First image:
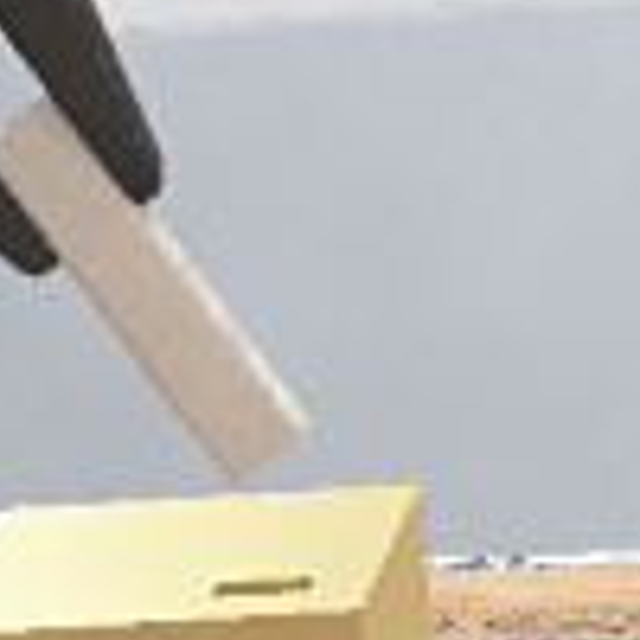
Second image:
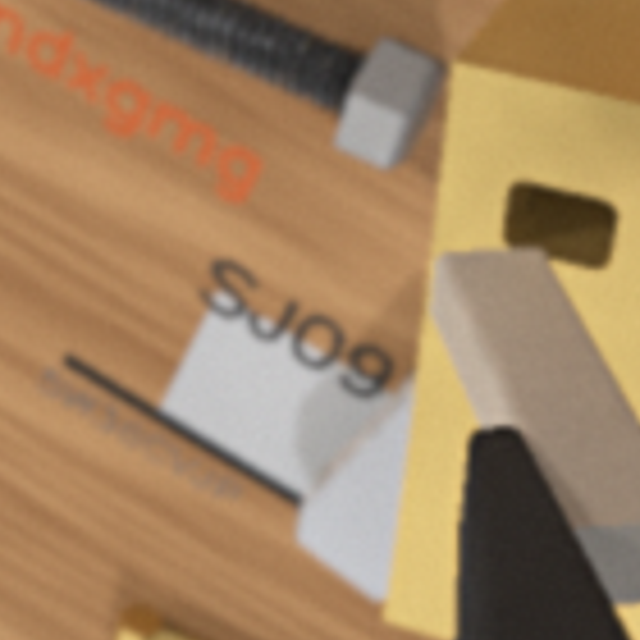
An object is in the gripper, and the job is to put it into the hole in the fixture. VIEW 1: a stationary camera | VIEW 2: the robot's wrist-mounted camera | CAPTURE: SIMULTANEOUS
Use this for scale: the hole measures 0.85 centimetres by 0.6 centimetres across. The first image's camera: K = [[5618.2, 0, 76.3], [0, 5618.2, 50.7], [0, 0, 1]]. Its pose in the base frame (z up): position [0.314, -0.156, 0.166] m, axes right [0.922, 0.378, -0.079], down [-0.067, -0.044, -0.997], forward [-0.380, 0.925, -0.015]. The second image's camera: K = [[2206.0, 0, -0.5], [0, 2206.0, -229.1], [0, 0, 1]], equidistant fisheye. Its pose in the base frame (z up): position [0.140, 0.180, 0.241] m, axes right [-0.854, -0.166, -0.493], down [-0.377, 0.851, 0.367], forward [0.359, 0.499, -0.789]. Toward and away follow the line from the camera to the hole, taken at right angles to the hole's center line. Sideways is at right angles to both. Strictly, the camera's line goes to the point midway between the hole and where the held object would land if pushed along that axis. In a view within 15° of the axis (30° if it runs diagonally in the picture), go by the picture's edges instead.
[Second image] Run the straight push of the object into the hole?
Not yet. Tilt the object's tail end 25.8 degrees left and 18.5 degrees farther from the camera, pivoting on its tip. Move the object 0.2 cm right. Then slide it straight in.
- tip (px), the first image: (269, 453)
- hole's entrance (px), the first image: (261, 587)
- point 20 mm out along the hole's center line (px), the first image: (240, 348)
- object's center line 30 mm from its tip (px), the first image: (51, 163)
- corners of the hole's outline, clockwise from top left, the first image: (215, 582), (316, 576), (308, 591), (206, 598)
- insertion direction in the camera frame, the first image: [0.09, 0.99, 0.10]
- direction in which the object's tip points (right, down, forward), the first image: [0.60, 0.79, 0.11]
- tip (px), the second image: (488, 285)
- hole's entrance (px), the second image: (559, 225)
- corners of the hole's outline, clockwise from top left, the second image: (508, 176), (621, 203), (609, 274), (499, 247)
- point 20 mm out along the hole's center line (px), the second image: (470, 367)
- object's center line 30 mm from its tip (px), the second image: (605, 519)
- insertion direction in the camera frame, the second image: [0.49, -0.28, 0.82]
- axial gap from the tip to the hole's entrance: 1.1 cm
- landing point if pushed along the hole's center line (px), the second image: (537, 209)
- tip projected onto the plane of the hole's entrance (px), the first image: (281, 588)
